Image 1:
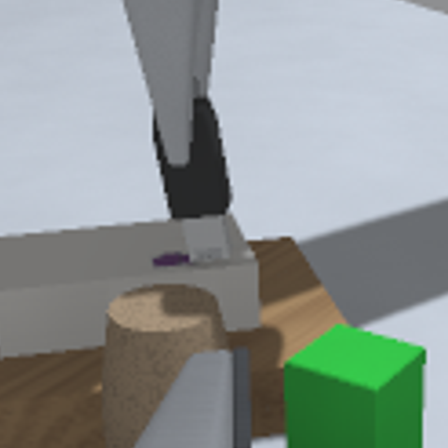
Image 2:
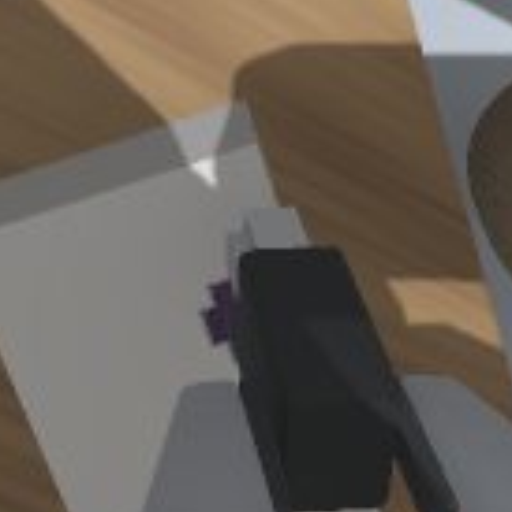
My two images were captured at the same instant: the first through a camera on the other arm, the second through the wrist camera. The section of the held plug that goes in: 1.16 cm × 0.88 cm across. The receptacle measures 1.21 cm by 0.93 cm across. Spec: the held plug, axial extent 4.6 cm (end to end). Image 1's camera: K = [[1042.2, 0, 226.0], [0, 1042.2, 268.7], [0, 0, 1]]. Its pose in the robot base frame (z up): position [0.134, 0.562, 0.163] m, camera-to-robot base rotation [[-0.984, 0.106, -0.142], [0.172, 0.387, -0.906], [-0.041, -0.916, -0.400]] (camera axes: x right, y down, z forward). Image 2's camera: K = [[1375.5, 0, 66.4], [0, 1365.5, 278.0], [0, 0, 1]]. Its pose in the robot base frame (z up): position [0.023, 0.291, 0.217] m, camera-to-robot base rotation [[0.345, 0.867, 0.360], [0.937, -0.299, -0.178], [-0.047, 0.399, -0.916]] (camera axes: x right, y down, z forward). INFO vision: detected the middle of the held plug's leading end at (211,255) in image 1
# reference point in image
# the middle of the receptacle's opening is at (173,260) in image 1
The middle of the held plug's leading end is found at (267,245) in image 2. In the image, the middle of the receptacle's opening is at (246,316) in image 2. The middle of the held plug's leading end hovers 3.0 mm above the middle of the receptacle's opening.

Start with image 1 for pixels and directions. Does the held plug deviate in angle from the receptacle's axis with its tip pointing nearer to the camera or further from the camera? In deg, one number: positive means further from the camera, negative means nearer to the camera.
+3
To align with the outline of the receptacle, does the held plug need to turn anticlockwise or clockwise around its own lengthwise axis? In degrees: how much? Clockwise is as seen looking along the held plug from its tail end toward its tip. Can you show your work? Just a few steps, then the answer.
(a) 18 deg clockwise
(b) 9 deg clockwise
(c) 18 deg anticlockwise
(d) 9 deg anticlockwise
Across its tip, its midline runs from (192,256) to (231,253)
Matched to the receptacle, that would run from (192,259) to (230,250)
So it's rolled about 18° clockwise
Answer: c
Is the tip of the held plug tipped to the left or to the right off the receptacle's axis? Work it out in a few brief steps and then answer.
Tip at (211,255)
30 mm back along its center line: (192,160)
If it were straight, that would be at (206,156)
The difference has a component of 14.8 px to the left
At about 3.58 px/mm, that's 14.8 / 3.58 = 4.1 mm
Its tail end leans asin(4.1 / 30) = 8° that way, so its tip points to the right
Answer: right
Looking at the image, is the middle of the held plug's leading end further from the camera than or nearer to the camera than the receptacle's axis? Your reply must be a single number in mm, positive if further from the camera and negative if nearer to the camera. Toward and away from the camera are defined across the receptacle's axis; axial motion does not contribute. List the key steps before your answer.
Image 1: tip at (211,255), receptacle at (173,260)
Image 2: tip at (267,245), receptacle at (246,316)
Let g be the gap along the axis, d the offset away from image 1's camera, and s the offset to the right in image 1
s ≈ 11.2 mm
In image 1 it looks 0.9 mm out along the axis: 0.92 g + 0.39 d - 0.01 s = 0.9
In image 2 it looks 4.3 mm across the axis (right is positive): -1.0 d - 0.03 s = 4.3
Solving: g = 3.1 mm, d = -4.6 mm
Answer: -4.6
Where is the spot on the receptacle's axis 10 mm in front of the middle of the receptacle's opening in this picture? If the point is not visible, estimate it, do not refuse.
(171,229)
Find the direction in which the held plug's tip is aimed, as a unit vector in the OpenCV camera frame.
[0.18, 0.88, 0.45]
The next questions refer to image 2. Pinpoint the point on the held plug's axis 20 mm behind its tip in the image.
(294,325)
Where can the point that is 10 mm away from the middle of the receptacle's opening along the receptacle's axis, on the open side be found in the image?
(252,348)
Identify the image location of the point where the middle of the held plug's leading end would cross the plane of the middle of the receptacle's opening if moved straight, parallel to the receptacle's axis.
(265,237)
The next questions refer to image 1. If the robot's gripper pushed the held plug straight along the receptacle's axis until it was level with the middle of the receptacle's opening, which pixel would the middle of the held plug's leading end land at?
(212,264)
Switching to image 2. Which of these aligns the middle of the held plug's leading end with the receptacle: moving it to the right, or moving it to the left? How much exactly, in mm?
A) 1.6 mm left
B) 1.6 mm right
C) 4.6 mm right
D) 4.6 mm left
D
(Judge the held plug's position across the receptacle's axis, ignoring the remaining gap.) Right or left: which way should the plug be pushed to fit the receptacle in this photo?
It should be pushed to the left.
